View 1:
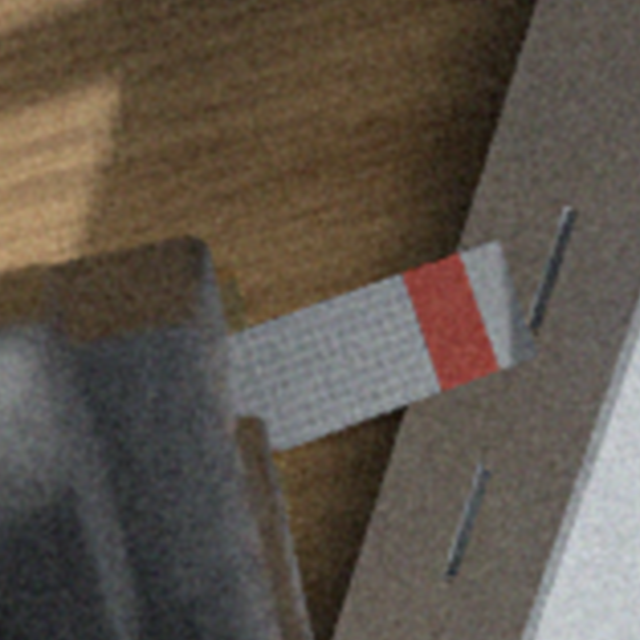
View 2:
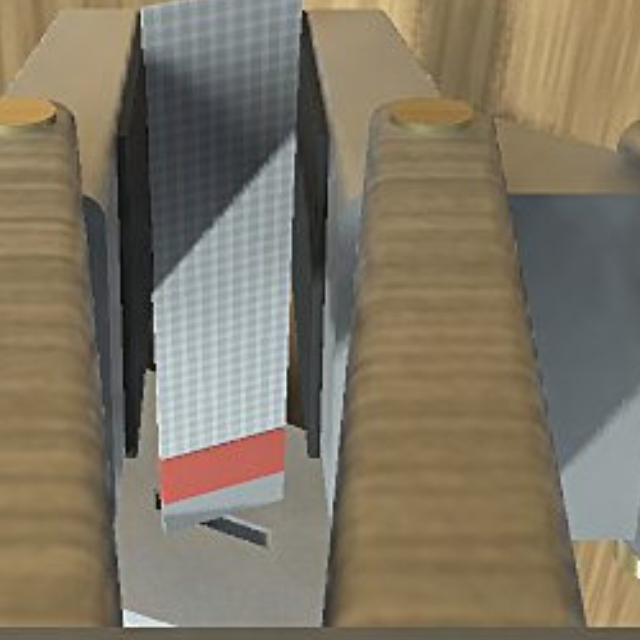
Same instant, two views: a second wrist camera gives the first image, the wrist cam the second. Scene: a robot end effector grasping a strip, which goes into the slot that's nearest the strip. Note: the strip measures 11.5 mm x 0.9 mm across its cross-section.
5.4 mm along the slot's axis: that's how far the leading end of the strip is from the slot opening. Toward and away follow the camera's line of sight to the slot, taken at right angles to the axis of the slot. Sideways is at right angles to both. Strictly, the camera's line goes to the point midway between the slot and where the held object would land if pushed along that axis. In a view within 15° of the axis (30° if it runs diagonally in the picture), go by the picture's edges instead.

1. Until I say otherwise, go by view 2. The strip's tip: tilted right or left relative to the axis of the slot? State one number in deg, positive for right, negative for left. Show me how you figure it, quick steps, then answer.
Tip at [222, 512]
50 mm back along its center line: [222, 65]
If it were straight, that would be at [557, 131]
The difference has a component of 284.1 px left
At about 13.85 px/mm, that's 284.1 / 13.85 = 20.5 mm
Its rear end leans asin(20.5 / 50) = 24° that way, so its tip points right
Answer: 24

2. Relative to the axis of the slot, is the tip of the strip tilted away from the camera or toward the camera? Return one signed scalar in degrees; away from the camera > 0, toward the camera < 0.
17

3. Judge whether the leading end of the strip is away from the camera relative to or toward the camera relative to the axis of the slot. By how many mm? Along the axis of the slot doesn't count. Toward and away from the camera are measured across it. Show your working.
View 2: tip at [222, 512], slot at [214, 519]
View 1: tip at [515, 297], slot at [550, 271]
Let g be the gap along the axis, d the offset away from view 2's camera, and s the offset to the right in view 2
s ≈ 0.1 mm
In view 2 it looks 1.0 mm out along the axis: 0.73 g + 0.68 d = 1.0
In view 1 it looks 3.0 mm across the axis (down is positive): -0.72 d - 0.69 s = 3.0
Solving: g = 5.3 mm, d = -4.3 mm
Answer: Toward, 4.3 mm

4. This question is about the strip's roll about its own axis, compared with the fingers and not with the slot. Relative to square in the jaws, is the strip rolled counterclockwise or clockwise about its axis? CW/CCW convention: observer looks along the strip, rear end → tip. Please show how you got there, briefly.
Across its tip, its midline runs from [163, 529] to [280, 495]
Square in the fingers, that would run from [160, 512] to [285, 512]
So it's rolled about 20° counterclockwise
Answer: Counterclockwise

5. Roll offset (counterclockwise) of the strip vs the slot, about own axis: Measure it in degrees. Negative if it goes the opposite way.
20

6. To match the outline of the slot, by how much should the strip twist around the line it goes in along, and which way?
Clockwise, 20°.
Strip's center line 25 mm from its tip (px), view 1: [273, 386]
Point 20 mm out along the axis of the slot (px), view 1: [368, 237]
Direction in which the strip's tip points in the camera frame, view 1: [0.94, -0.31, 0.16]
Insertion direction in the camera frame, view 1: [0.94, 0.19, 0.27]
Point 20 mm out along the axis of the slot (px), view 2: [324, 394]
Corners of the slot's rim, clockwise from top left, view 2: [158, 492], [268, 532], [269, 546], [157, 506]
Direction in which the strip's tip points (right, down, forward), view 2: [0.00, 0.76, 0.64]
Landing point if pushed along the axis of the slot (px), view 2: [194, 544]
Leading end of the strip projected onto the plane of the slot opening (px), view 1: [564, 306]

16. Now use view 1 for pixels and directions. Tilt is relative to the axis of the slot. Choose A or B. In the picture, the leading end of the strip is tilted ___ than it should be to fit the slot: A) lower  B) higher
B

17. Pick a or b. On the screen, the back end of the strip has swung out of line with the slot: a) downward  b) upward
a
